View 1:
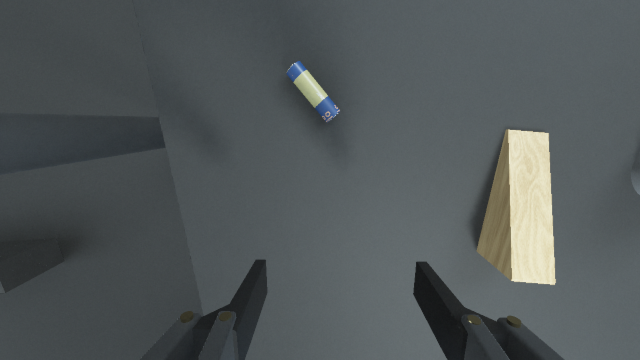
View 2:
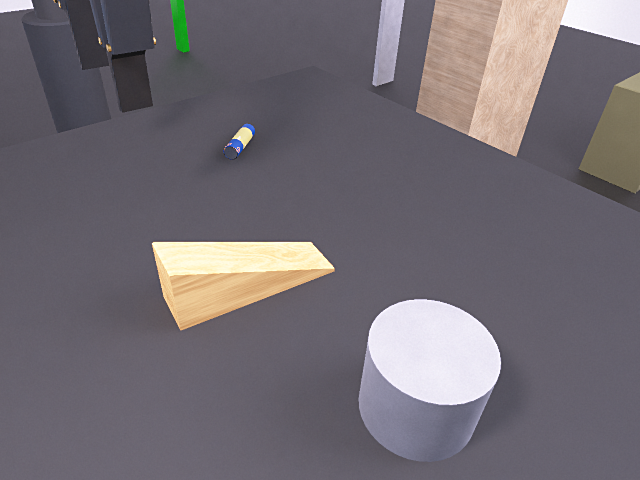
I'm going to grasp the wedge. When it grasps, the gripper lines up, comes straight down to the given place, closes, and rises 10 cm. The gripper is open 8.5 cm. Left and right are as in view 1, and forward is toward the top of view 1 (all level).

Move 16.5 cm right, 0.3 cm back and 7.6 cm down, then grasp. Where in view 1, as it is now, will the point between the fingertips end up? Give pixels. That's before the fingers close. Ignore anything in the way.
(526, 229)

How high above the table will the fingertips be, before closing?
1.5 cm

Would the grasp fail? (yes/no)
no

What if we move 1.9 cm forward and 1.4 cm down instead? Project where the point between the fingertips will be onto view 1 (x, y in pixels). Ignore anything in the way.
(339, 235)

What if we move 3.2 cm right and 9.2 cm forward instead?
(408, 112)
